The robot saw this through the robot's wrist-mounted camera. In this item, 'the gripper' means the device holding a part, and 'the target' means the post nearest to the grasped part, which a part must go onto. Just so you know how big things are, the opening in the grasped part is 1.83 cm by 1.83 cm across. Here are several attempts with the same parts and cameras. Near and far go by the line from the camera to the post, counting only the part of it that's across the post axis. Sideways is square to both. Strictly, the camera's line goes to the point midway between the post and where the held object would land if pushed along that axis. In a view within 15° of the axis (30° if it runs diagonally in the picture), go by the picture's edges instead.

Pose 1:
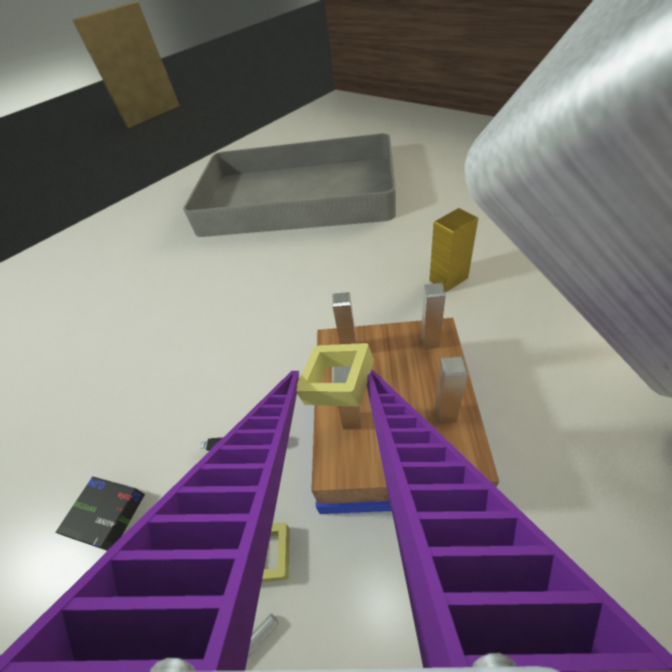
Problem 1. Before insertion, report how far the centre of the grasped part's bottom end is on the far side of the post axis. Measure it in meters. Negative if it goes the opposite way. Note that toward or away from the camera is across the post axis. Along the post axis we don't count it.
-0.014
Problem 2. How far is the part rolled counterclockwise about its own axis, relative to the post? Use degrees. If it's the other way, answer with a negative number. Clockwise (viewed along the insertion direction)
-16
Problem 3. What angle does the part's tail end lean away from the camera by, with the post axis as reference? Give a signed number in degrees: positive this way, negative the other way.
11

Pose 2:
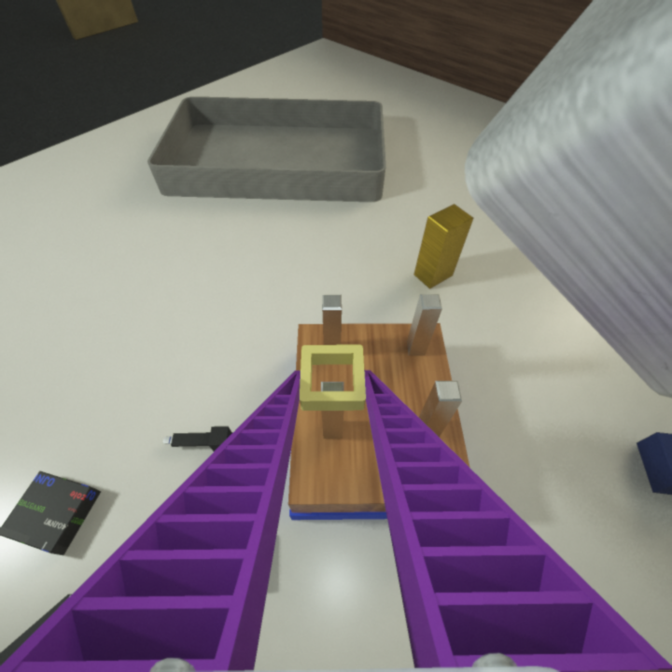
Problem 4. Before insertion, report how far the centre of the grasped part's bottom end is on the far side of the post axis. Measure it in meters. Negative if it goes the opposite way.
0.000
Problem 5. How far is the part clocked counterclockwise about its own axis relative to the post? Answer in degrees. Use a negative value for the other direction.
0
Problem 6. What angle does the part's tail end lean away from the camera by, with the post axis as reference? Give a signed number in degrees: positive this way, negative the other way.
0

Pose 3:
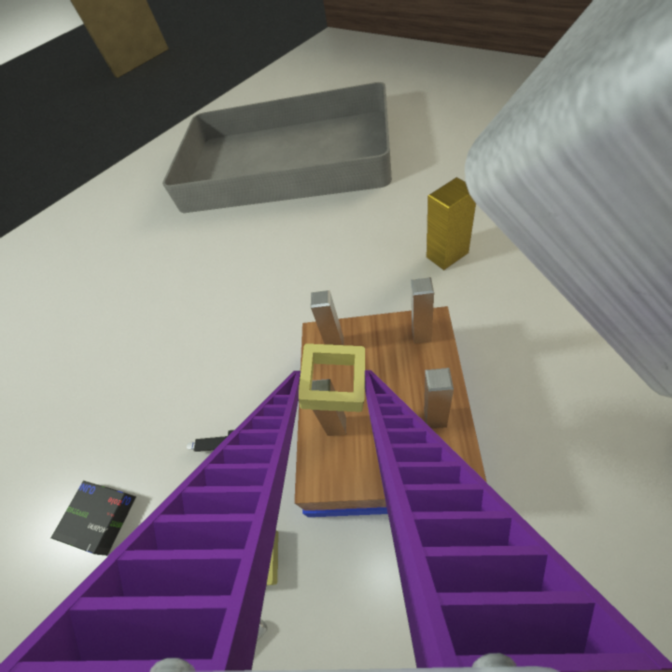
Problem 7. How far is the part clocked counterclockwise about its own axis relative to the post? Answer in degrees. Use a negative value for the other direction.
-4

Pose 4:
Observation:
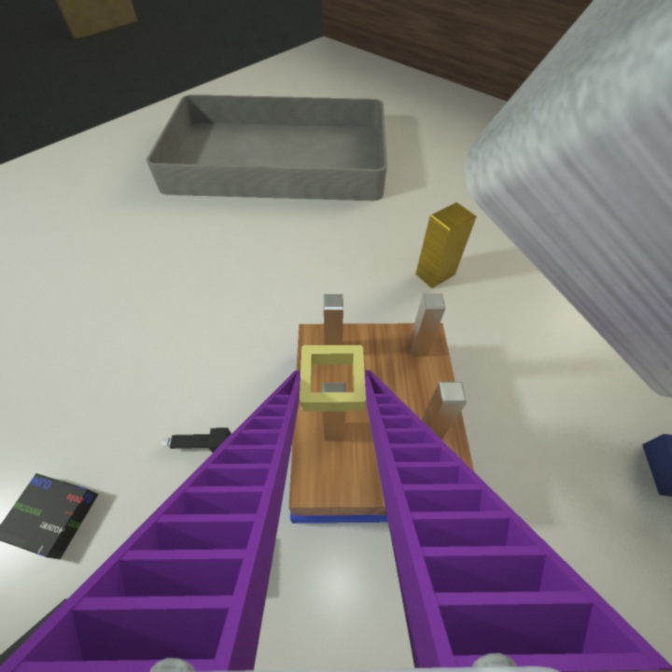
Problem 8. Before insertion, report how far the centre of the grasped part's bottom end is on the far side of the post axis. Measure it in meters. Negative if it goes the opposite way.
0.002
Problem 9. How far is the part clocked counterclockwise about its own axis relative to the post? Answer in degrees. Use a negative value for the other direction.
0
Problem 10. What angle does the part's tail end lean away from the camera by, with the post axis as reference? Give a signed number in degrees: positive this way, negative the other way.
-2

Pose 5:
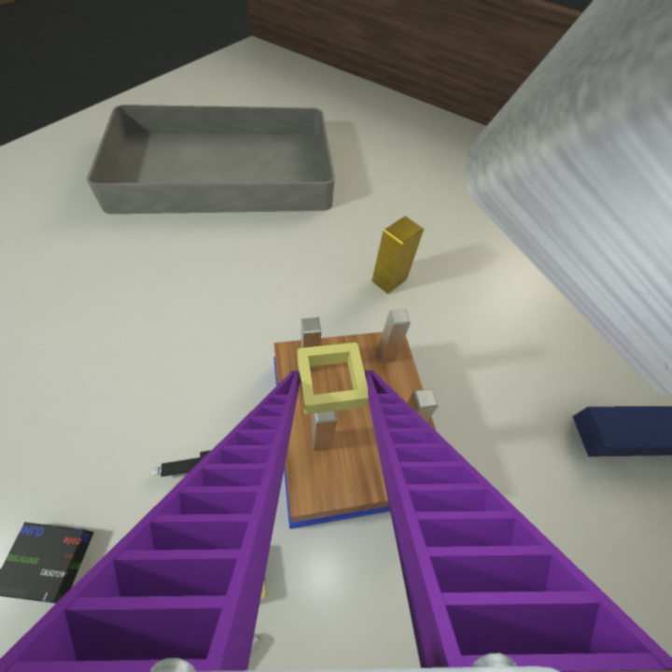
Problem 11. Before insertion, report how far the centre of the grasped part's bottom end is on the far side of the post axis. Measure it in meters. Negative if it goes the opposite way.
0.002
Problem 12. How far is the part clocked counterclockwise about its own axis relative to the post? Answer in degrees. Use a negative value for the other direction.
0
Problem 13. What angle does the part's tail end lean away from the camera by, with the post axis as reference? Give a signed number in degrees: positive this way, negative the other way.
0

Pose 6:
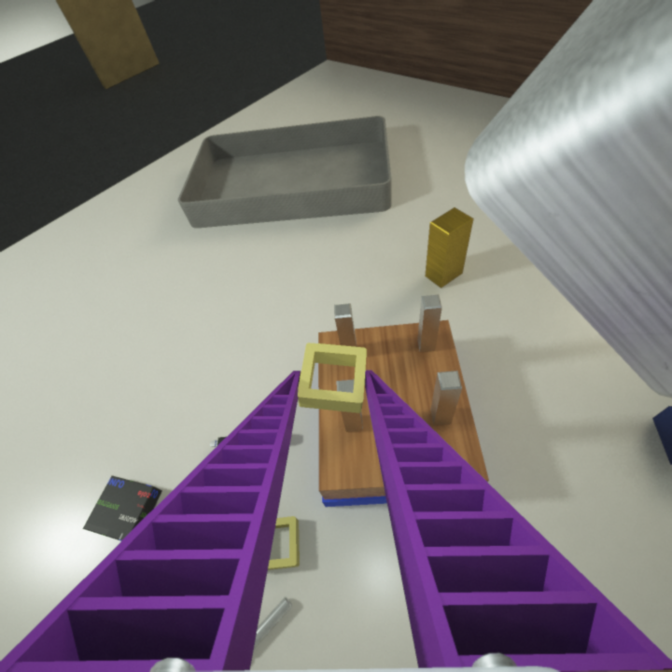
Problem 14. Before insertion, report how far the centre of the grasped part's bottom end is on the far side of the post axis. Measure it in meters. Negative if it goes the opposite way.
-0.013
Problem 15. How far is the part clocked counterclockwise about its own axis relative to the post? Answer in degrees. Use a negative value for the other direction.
-7

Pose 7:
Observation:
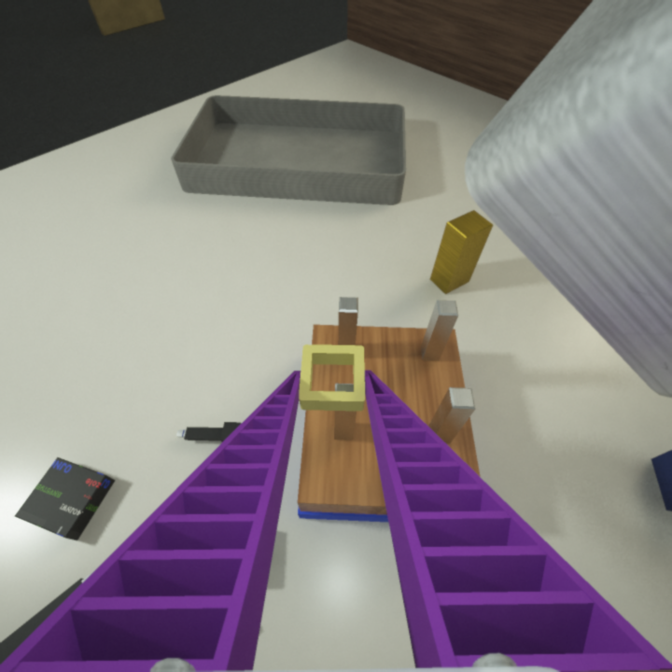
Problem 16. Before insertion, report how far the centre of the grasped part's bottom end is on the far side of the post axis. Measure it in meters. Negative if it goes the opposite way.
0.000
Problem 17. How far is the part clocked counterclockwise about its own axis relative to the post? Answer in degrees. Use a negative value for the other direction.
1
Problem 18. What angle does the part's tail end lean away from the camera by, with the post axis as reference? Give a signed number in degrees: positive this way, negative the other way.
0

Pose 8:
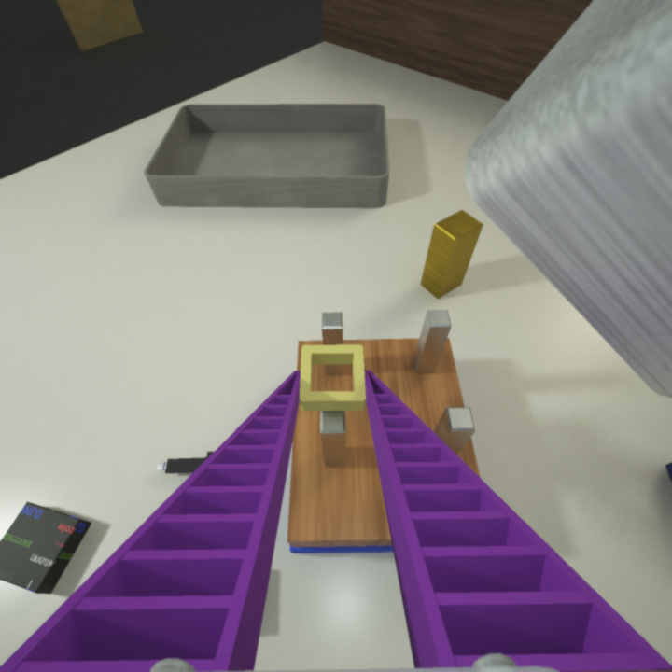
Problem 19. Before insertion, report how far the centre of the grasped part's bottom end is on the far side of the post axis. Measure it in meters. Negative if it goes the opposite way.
0.017
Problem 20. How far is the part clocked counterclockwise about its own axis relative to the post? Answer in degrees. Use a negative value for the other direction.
0
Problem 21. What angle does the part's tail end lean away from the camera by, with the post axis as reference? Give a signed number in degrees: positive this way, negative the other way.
-1
